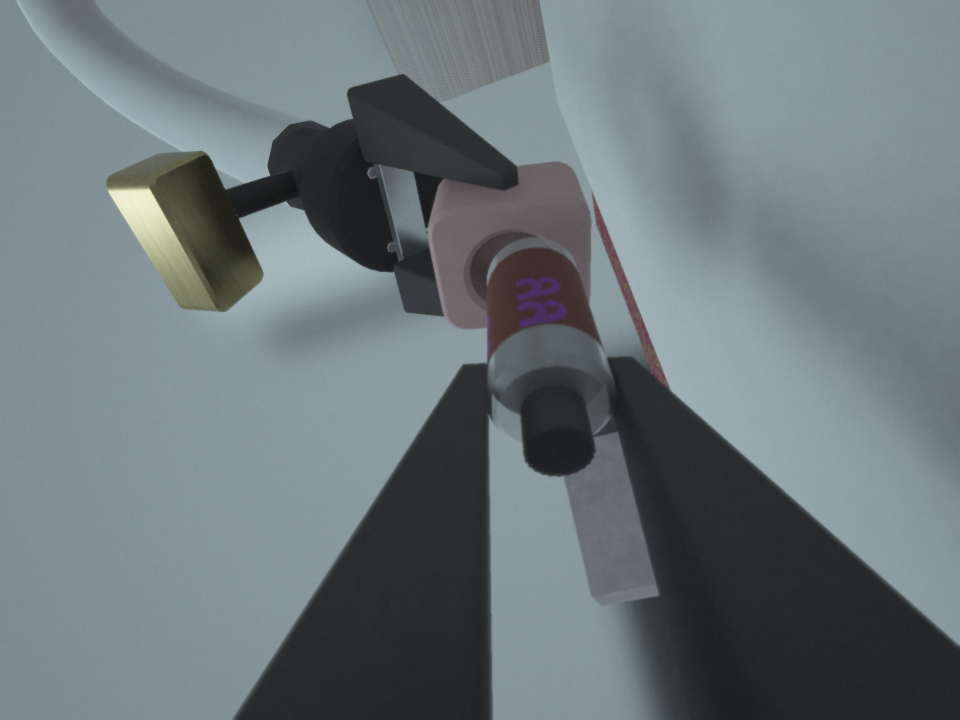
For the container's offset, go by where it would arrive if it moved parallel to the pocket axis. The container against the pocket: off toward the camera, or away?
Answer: toward the camera
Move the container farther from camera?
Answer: Yes
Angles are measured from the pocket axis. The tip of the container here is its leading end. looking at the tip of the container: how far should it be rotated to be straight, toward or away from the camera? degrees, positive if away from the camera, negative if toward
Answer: -2°
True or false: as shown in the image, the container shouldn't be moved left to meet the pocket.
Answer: False
